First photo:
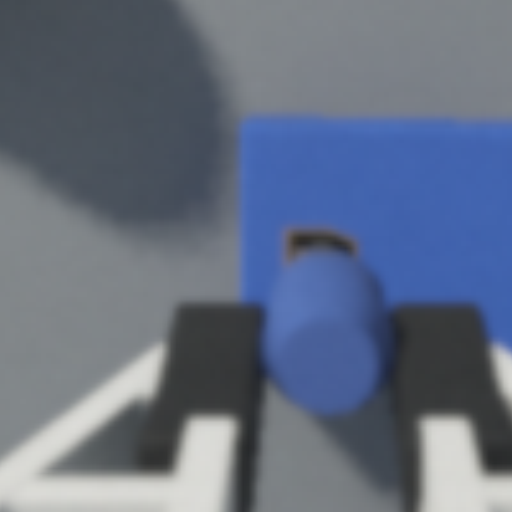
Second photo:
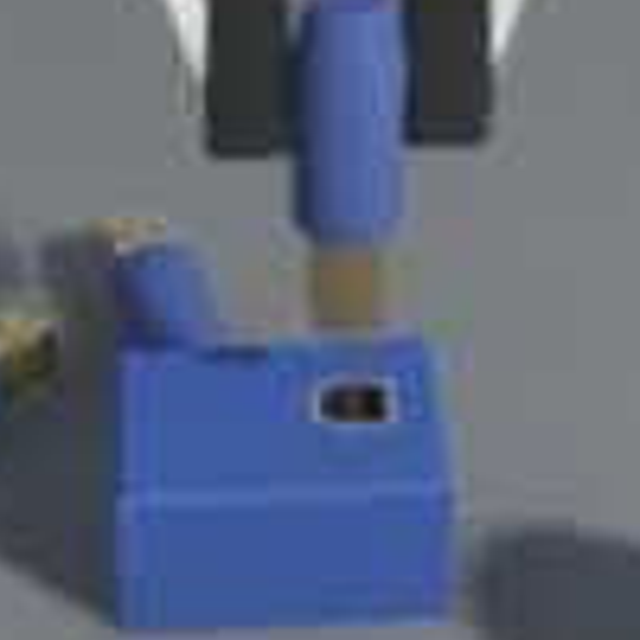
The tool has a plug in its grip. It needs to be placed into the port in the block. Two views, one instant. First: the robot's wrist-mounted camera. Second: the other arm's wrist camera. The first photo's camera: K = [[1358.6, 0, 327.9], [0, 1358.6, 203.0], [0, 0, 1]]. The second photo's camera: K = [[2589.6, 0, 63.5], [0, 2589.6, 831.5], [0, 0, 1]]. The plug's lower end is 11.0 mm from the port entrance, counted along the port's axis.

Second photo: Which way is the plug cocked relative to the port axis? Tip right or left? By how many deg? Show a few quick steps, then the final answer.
Tip at [346, 317]
30 mm back along its center line: [348, 60]
If it were straight, that would be at [344, 61]
The difference has a component of 3.3 px right
At about 9.88 px/mm, that's 3.3 / 9.88 = 0.3 mm
Its rear end leans asin(0.3 / 30) = 1° that way, so its tip points left
Answer: Left, 1°
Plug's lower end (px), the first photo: [328, 284]
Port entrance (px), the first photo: [321, 267]
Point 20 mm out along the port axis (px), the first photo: [322, 299]
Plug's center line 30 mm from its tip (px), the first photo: [328, 347]
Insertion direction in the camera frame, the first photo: [-0.01, -0.12, 0.99]
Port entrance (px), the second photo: [352, 402]
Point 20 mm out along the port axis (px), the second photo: [352, 244]
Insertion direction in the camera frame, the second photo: [0.08, 0.73, 0.67]
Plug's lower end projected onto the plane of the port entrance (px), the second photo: [346, 402]
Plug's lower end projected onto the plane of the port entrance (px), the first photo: [327, 267]
